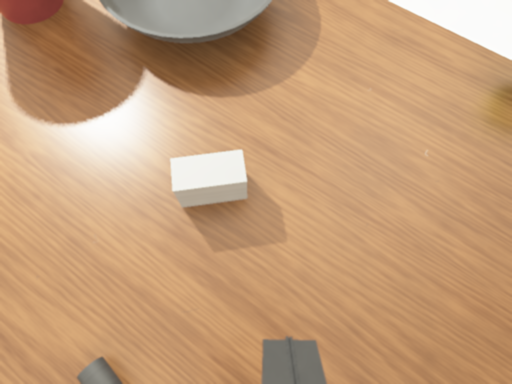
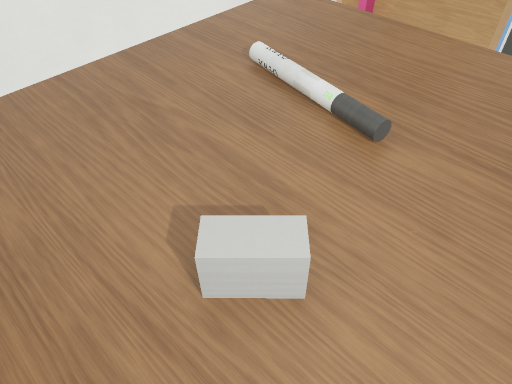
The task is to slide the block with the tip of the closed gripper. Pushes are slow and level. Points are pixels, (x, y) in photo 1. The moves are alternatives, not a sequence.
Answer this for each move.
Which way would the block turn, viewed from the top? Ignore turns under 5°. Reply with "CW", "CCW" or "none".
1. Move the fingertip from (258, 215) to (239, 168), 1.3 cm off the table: CCW
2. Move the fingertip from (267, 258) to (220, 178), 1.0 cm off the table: CCW
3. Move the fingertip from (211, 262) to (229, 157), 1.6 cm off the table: CCW
